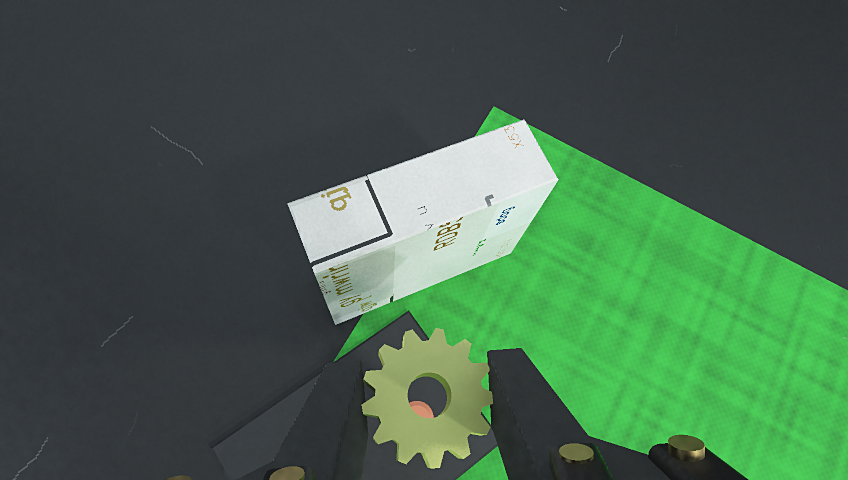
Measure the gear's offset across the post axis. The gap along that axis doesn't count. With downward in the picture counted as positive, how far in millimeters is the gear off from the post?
-3 mm

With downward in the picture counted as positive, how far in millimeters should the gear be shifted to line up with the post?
+3 mm

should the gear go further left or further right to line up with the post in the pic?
further left

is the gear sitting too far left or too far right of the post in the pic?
too far right

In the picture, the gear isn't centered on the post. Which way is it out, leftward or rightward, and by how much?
Rightward, 1 mm
